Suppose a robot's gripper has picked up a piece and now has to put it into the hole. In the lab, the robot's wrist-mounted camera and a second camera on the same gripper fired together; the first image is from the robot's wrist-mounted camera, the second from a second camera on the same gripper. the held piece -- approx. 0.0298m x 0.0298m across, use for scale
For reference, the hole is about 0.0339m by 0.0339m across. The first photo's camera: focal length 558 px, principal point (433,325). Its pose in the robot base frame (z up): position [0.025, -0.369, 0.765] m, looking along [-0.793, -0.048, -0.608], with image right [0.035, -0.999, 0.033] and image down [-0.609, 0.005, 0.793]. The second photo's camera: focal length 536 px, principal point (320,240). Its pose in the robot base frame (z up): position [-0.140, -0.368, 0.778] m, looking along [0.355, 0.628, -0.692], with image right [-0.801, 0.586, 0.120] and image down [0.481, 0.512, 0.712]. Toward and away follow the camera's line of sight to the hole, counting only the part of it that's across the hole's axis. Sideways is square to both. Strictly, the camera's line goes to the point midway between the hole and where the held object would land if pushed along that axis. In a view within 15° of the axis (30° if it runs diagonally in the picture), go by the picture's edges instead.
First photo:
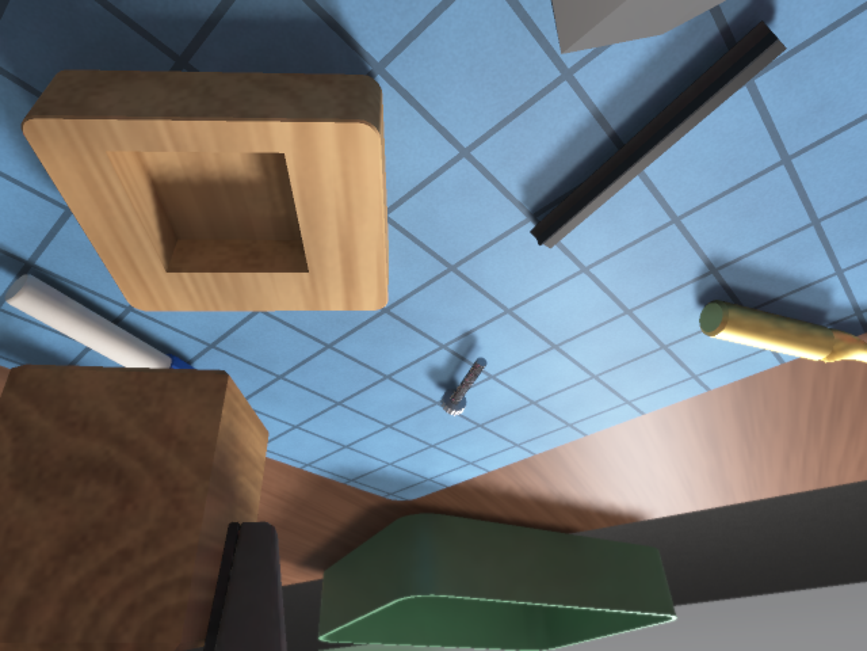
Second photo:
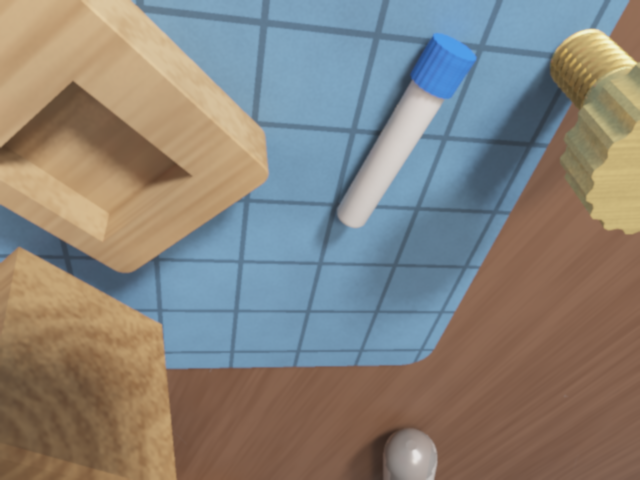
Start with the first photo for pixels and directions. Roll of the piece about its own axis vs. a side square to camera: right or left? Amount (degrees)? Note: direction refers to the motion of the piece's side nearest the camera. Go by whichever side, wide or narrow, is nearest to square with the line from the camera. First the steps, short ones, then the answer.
Across its leading end, its midline runs from (74,397) to (246,401)
Square to the camera, that would run from (64,385) to (247,411)
So it's rolled about 23° left
Final answer: left, 23°

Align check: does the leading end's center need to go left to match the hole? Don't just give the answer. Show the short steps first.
Leading end at (161,399), hole at (219,218)
Gap along the axis ≈ 45.6 mm
Pushed straight in, it lands at (217,214)
Its miss has a component of 3.2 px left
Scale that way ≈ 5.03 px/mm
Offset = 3.2 / 5.03 = 0.6 mm
Final answer: no

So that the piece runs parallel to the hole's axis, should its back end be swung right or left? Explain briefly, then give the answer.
Leading end at (161,399)
30 mm back along its center line: (114,601)
If it were straight, that would be at (101,596)
The difference has a component of 13.5 px right
At about 8.11 px/mm, that's 13.5 / 8.11 = 1.7 mm
Its back end leans asin(1.7 / 30) = 3° that way, so its leading end points left
Final answer: left

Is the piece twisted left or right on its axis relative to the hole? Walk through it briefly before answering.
Across its leading end, its midline runs from (74,397) to (246,401)
Matched to the hole, that would run from (76,397) to (245,400)
So it's rolled about 2° right
Final answer: right

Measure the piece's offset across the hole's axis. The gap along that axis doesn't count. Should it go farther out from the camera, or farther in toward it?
Farther out from the camera, 1.2 mm.

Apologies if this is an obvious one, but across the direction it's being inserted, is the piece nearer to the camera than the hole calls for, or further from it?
nearer

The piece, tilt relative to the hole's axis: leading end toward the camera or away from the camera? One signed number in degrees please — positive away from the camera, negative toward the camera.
-10
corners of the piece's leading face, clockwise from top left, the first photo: (26,364), (224,370), (263,425), (112,422)
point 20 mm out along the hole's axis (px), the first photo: (198,288)
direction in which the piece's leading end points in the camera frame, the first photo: [0.00, -0.89, 0.45]
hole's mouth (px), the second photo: (89,171)
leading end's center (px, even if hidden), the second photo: (40,332)
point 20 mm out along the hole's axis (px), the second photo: (73,230)
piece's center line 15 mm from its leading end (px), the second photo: (31,402)
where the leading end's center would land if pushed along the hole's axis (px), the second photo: (86,174)
